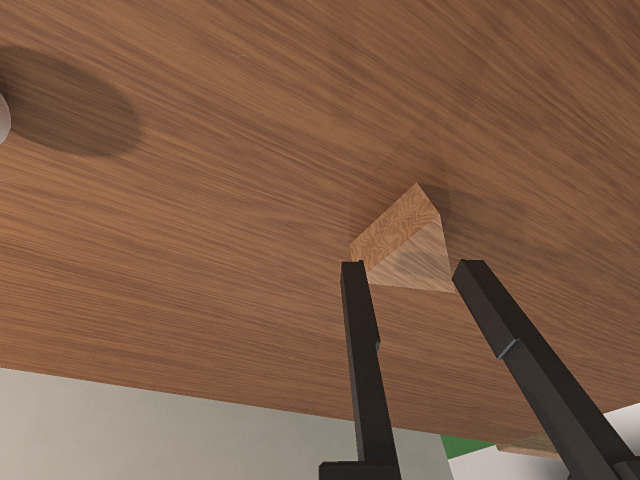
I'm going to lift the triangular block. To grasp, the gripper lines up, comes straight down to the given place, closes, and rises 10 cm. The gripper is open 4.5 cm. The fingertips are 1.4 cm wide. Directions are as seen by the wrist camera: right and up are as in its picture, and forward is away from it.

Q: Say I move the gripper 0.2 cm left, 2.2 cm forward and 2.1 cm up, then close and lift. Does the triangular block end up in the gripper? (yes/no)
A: no

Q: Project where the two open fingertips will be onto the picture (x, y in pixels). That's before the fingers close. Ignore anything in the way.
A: (352, 227) and (431, 226)

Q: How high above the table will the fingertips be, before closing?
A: 1.9 cm
